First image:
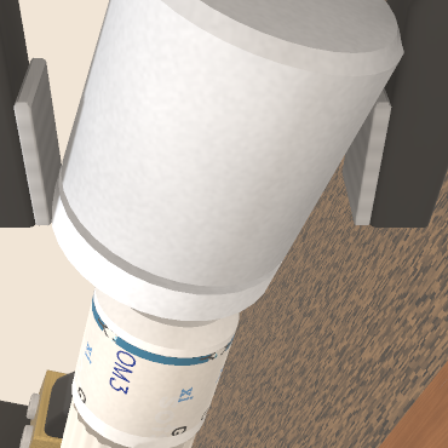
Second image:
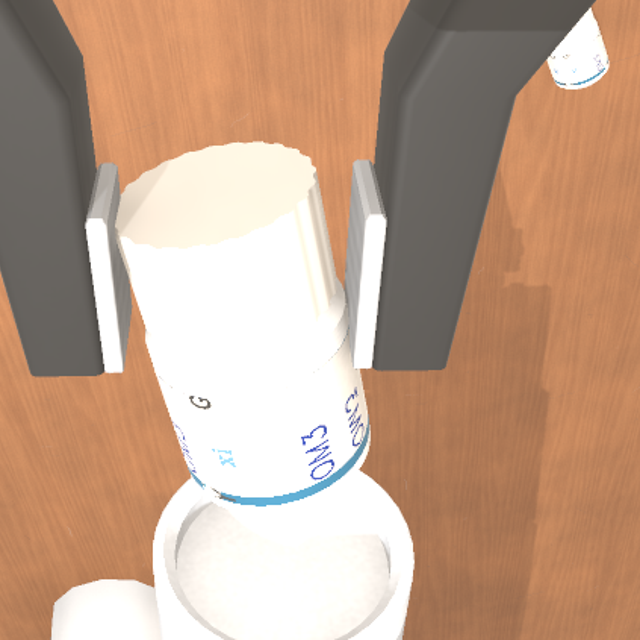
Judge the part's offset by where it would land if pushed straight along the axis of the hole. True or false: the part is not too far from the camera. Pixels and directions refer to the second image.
False
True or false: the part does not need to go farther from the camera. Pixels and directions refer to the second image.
True
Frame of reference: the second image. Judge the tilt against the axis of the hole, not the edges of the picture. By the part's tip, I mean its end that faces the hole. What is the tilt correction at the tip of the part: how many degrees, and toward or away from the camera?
3° away from the camera
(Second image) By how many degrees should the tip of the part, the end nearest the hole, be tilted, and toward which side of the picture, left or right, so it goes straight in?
12° to the left
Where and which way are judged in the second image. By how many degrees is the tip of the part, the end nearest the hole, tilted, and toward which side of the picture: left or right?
12° to the right
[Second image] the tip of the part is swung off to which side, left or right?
right
